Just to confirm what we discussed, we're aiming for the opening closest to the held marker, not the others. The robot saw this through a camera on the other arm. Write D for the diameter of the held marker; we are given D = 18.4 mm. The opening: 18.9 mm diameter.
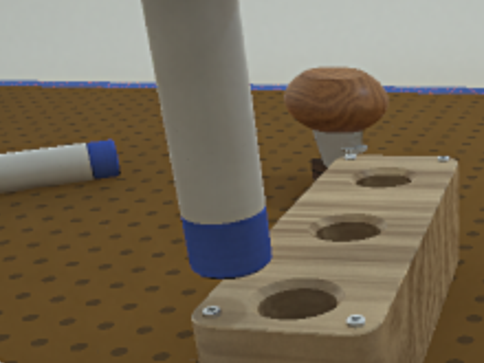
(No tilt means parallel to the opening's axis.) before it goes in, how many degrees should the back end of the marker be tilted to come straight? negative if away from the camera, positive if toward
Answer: -2°
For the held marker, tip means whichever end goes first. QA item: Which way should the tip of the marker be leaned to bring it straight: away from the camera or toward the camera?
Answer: The tip should be leaned 2° toward the camera.
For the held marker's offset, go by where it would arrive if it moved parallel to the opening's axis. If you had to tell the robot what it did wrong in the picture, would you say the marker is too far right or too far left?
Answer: I'd say it's too far left.
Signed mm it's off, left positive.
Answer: 13.7 mm
